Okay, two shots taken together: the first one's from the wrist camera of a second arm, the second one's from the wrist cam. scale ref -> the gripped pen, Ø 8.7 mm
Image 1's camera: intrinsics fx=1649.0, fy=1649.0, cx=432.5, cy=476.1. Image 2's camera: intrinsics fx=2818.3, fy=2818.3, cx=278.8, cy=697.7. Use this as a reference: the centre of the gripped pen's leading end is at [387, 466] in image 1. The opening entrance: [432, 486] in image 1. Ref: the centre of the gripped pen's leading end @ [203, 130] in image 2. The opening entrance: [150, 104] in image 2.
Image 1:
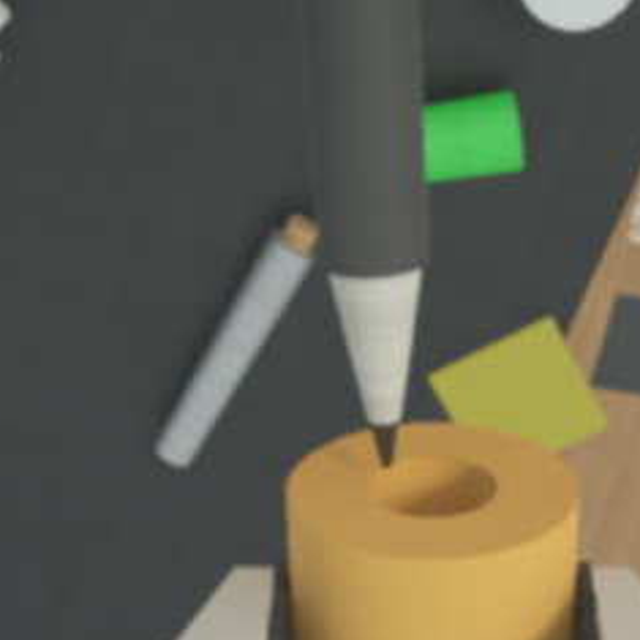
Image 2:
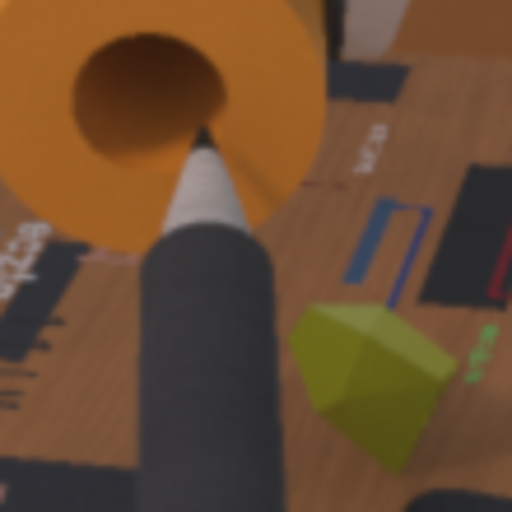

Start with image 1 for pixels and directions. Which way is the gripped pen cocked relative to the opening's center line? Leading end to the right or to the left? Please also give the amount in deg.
right, 2°

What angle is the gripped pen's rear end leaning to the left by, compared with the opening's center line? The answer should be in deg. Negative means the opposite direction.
2

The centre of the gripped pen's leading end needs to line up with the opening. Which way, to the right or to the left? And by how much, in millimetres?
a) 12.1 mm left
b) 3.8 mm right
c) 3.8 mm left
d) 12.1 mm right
b

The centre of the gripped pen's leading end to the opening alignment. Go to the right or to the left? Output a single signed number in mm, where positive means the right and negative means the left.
3.8

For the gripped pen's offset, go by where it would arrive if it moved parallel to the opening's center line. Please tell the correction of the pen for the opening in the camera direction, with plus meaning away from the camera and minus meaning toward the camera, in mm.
-1.2 mm

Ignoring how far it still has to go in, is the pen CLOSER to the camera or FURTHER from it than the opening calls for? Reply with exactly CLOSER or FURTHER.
FURTHER

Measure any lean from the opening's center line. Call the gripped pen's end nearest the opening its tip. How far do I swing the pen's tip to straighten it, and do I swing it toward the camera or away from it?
2°, away from the camera

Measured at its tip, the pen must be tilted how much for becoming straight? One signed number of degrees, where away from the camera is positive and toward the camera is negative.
+2°
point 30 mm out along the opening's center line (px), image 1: [431, 130]
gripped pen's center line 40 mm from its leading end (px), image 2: [211, 493]
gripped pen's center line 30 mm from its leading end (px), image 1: [365, 108]
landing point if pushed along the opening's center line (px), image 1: [387, 480]
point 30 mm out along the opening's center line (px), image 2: [129, 348]
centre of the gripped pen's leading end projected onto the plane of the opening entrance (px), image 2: [204, 121]
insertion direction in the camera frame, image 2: [0.01, -0.65, 0.76]
